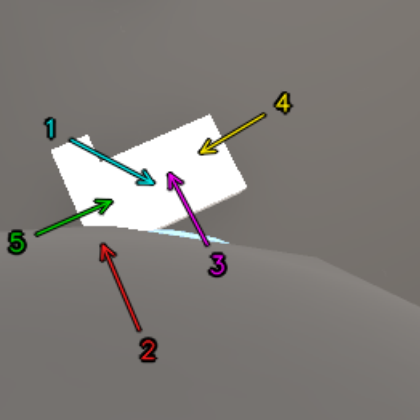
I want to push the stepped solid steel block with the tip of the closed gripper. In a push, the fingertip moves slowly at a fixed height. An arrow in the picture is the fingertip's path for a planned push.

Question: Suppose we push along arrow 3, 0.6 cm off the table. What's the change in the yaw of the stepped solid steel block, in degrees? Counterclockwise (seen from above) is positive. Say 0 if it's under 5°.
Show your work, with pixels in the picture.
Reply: The push goes from (207, 244) to (169, 174).
In the picture, it goes mostly up.
The center of mass is at (133, 190). Projected to the push's height, it's at (133, 195).
The push's line passes right of the center of mass.
Pushing up, right of the center of mass, turns it counterclockwise.
Answer: 38
